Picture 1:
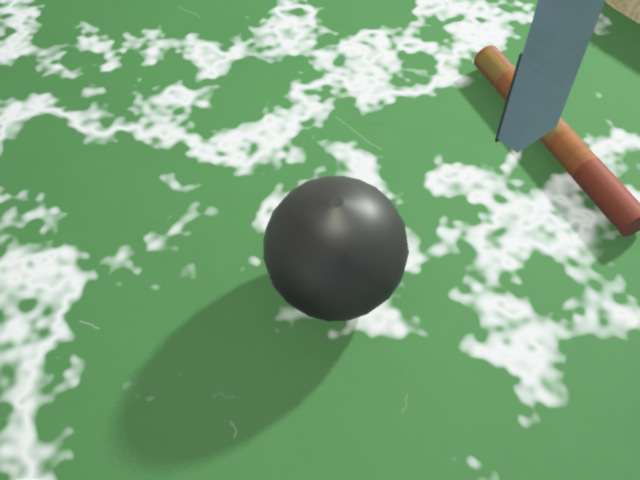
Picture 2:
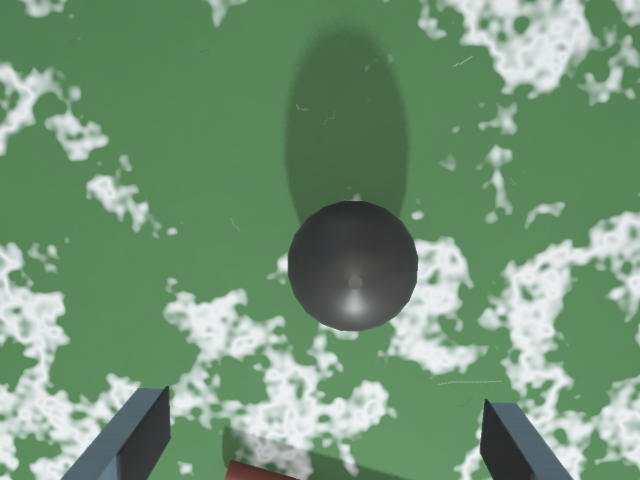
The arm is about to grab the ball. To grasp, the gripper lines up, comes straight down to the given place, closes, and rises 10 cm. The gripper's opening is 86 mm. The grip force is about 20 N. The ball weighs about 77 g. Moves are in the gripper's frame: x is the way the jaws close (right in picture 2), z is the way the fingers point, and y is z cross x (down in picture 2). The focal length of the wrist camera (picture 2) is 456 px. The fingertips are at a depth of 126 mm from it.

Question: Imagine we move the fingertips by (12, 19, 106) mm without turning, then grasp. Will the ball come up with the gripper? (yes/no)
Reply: no

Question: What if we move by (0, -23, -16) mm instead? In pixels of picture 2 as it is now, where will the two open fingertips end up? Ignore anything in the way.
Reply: (143, 358) and (512, 373)

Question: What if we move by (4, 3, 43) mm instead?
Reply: (220, 356) and (453, 365)

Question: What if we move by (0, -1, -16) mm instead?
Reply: (147, 442) and (503, 458)

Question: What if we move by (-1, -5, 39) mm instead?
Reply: (206, 339) and (446, 348)
